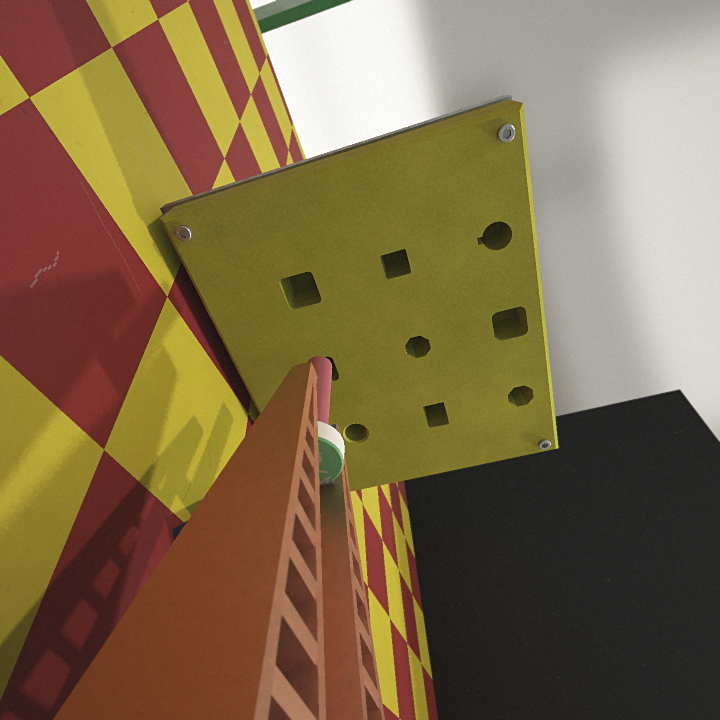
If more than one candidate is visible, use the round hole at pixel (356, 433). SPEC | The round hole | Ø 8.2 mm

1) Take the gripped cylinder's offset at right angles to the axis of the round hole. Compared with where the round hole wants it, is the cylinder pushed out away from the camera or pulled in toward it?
Pulled in

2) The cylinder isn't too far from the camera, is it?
No, it isn't.

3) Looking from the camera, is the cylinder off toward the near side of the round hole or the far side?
Near side

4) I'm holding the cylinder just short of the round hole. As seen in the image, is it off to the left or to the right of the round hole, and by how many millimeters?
To the left, 13.6 mm

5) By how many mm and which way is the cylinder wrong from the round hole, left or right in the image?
13.6 mm left

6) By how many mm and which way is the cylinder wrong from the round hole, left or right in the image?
13.6 mm left
